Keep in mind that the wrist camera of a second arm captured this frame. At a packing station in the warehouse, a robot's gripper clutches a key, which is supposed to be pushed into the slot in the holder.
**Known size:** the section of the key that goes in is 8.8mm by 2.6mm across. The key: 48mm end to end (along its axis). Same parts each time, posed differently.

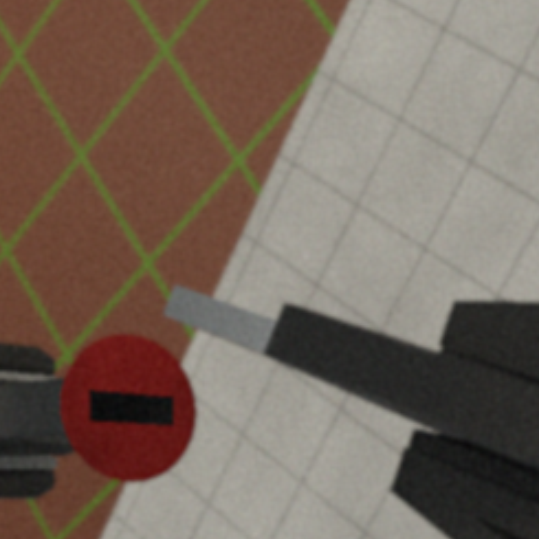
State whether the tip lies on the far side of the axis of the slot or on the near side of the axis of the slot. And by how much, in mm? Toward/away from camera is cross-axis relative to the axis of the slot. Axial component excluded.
near side, 0.5 mm
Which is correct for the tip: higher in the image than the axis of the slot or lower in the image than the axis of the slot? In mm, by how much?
higher, 8.5 mm

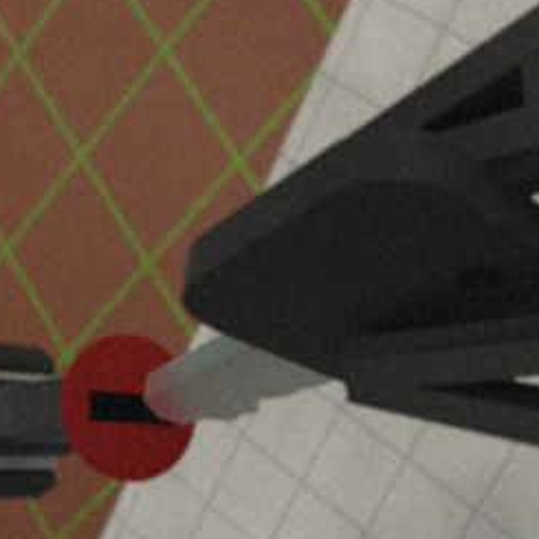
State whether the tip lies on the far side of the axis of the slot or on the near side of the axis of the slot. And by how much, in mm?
far side, 2.3 mm
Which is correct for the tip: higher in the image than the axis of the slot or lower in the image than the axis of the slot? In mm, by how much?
lower, 0.3 mm

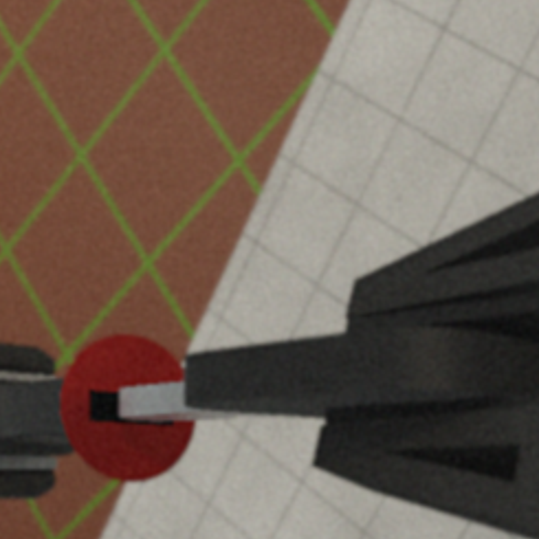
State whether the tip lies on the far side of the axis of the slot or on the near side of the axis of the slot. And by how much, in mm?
far side, 0.2 mm
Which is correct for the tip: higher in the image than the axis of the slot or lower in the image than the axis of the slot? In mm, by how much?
higher, 0.1 mm

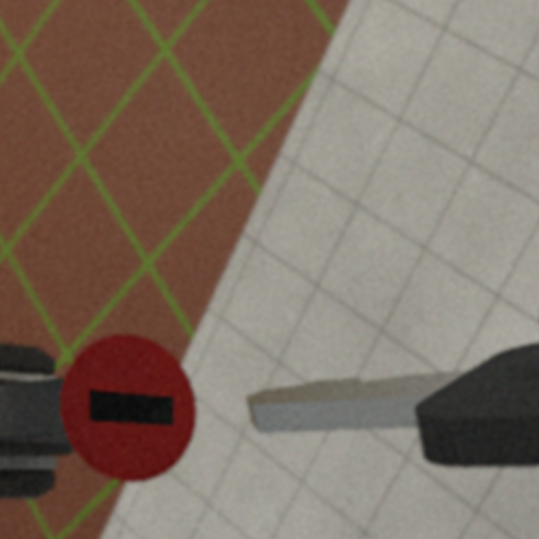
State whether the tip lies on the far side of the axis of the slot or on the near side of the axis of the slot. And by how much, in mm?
far side, 3.7 mm
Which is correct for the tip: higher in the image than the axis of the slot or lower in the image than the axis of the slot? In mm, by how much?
lower, 0.7 mm

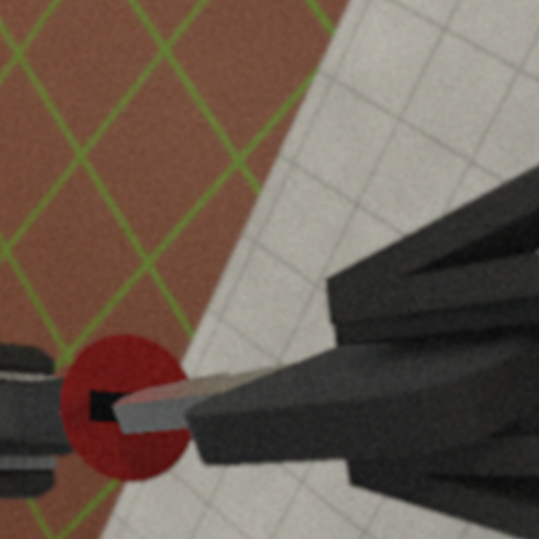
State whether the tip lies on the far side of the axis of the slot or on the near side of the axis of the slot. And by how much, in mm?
near side, 2.0 mm
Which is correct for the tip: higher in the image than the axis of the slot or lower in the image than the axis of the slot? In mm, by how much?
higher, 0.2 mm

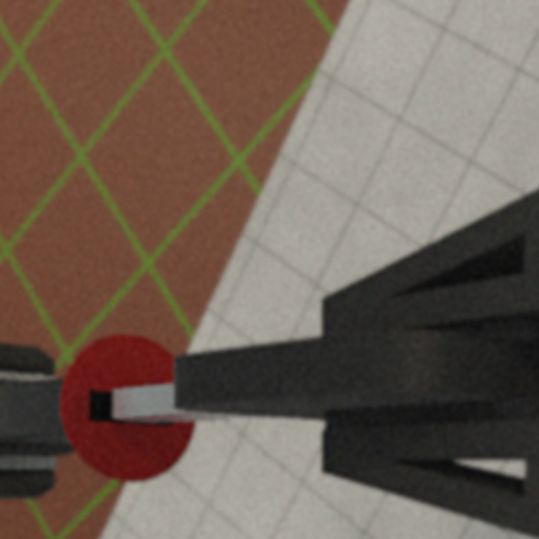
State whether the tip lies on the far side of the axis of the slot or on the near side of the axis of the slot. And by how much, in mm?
0.0 mm
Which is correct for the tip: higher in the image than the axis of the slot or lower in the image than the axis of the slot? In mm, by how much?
0.0 mm

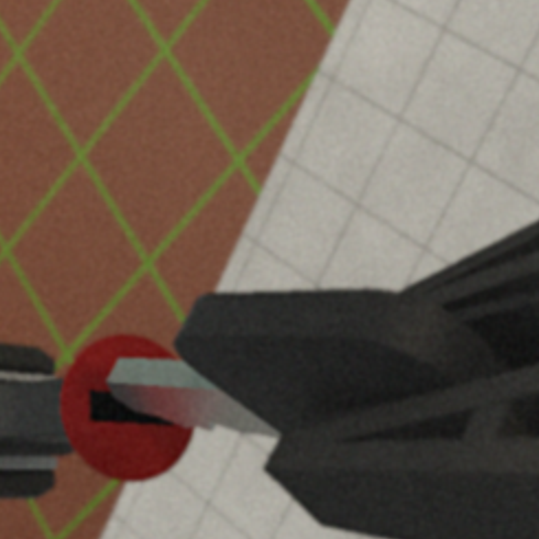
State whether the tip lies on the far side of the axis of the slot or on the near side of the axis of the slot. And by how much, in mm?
near side, 0.1 mm
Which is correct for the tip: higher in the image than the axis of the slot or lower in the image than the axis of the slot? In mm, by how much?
higher, 1.6 mm

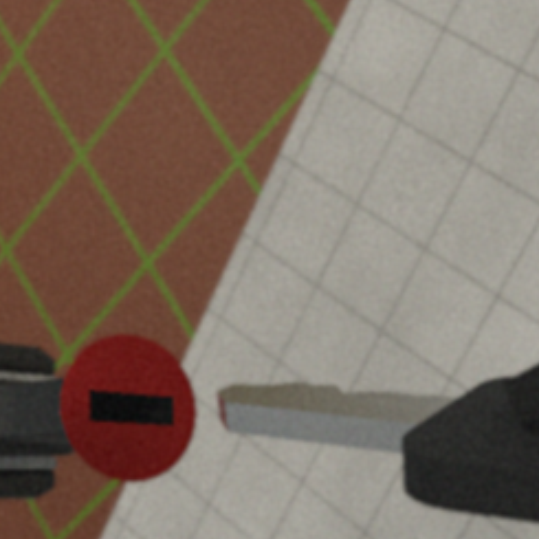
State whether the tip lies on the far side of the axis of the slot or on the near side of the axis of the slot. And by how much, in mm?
0.0 mm
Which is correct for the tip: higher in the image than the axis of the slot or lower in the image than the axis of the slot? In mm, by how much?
0.0 mm
